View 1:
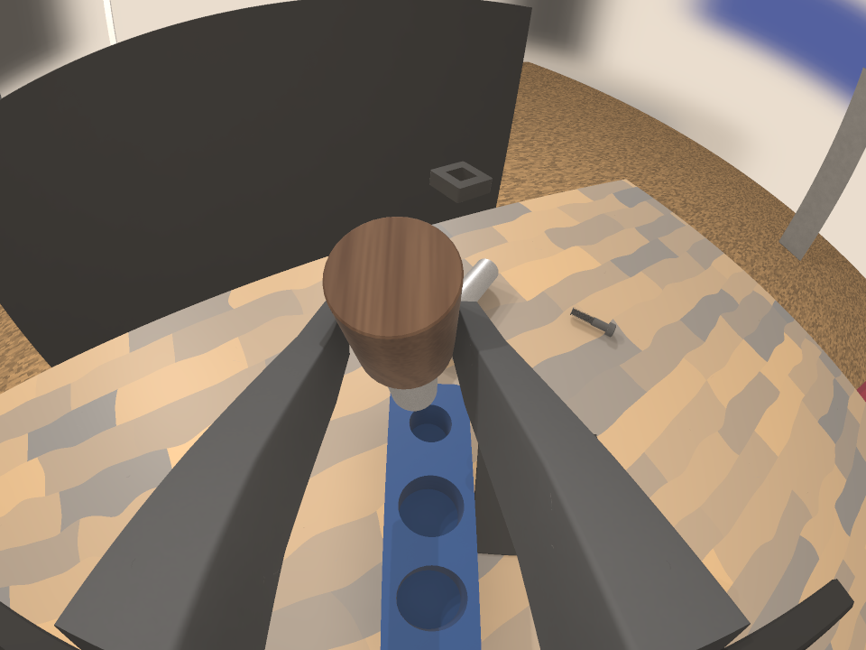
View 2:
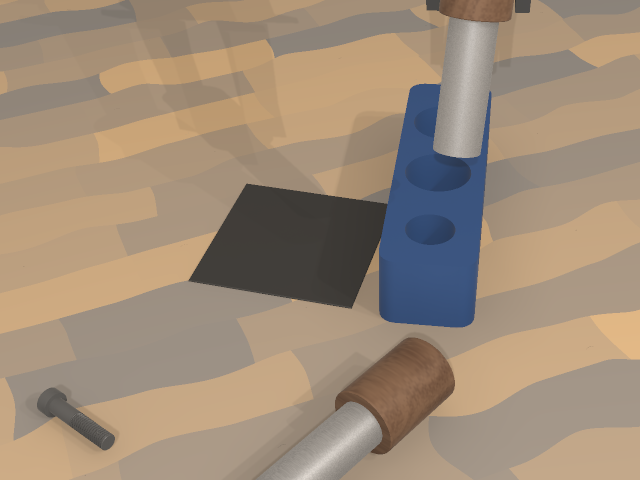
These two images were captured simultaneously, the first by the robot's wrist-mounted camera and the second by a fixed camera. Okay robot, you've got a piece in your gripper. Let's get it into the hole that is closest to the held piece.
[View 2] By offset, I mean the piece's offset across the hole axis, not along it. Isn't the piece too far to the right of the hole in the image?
Yes
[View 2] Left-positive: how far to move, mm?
11.1 mm
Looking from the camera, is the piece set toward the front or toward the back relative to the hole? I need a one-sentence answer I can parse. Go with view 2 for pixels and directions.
It is set toward the back.
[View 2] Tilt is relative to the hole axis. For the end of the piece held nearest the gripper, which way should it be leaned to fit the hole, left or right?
left
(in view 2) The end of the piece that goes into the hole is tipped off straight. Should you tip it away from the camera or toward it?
away
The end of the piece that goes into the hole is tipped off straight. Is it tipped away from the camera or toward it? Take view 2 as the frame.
toward
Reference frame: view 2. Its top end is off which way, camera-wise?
Away from the camera.
